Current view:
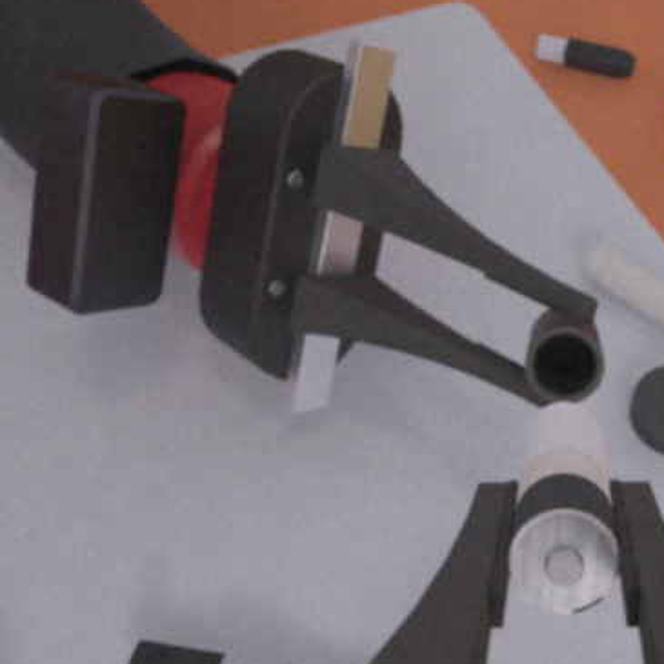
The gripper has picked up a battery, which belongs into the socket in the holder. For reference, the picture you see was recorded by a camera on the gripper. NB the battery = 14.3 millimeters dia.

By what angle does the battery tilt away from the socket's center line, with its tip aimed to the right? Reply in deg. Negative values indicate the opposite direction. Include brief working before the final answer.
Tip at (563, 438)
50 mm back along its center line: (564, 563)
If it were straight, that would be at (564, 563)
The difference has a component of 0.0 px to the right
At about 7.82 px/mm, that's 0.0 / 7.82 = 0.0 mm
Its rear end leans asin(0.0 / 50) = 0° that way
Final answer: 0
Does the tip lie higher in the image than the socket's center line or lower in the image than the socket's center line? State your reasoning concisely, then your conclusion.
Tip at (563, 438), socket at (564, 365)
Gap along the axis ≈ 41.9 mm
Pushed straight in, it lands at (563, 382)
Its miss has a component of 16.4 px toward the bottom of the picture
Scale that way ≈ 4.09 px/mm
Offset = 16.4 / 4.09 = 4.0 mm
Final answer: lower
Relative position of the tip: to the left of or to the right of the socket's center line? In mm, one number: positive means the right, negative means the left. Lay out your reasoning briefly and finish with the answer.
Tip at (563, 438), socket at (564, 365)
Gap along the axis ≈ 41.9 mm
Pushed straight in, it lands at (563, 382)
Its miss has a component of 1.5 px to the left
Scale that way ≈ 4.2 px/mm
Offset = 1.5 / 4.2 = 0.4 mm
Final answer: -0.4
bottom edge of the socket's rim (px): (564, 396)
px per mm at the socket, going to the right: 4.2
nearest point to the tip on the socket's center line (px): (565, 418)
